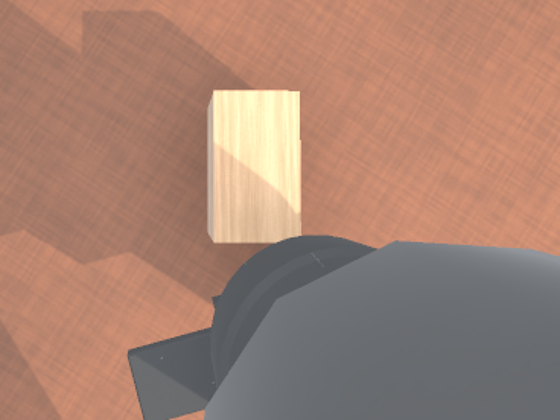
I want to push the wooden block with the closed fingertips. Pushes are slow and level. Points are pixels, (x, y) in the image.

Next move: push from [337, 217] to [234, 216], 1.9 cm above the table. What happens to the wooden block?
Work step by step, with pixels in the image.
In the image, it goes mostly left.
The center of mass is at [249, 168].
The push's line passes below the center of mass.
Pushing left, below the center of mass, turns it clockwise.
Answer: It slides, and turns clockwise by about 55° (seen from above).
